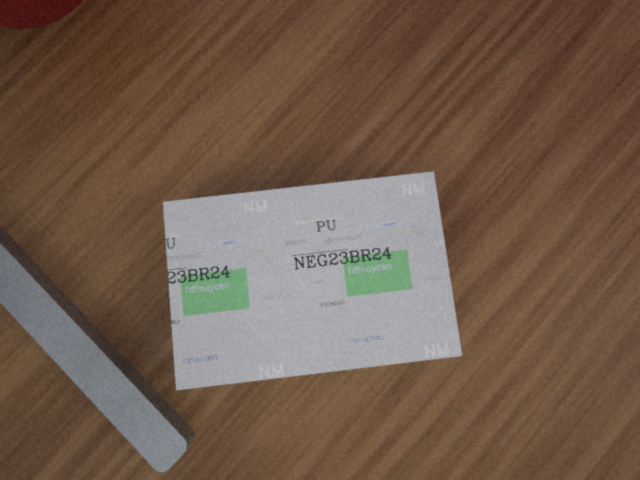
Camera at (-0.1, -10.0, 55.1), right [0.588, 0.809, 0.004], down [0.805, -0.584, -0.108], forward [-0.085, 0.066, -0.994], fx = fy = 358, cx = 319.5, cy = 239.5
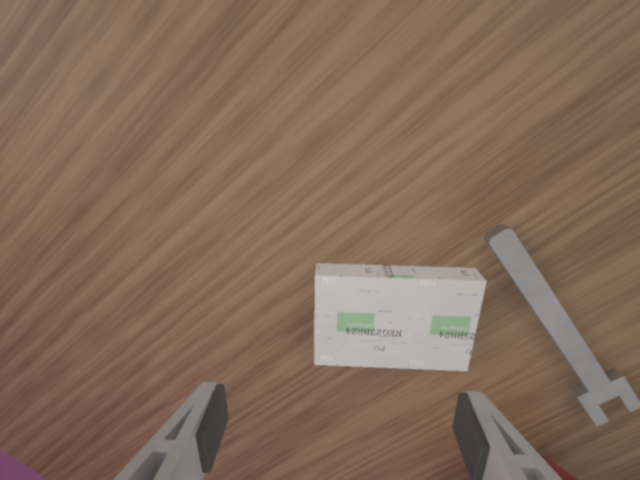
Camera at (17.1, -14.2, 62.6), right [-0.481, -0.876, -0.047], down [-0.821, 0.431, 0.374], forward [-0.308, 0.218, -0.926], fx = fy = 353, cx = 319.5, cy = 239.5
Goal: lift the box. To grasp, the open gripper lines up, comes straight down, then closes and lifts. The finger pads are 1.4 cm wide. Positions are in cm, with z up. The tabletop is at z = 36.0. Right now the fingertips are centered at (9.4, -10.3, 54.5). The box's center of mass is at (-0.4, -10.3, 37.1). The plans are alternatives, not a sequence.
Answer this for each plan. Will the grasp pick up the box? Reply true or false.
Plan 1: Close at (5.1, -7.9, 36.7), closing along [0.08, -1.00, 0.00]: false
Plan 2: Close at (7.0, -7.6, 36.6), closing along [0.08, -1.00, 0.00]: false
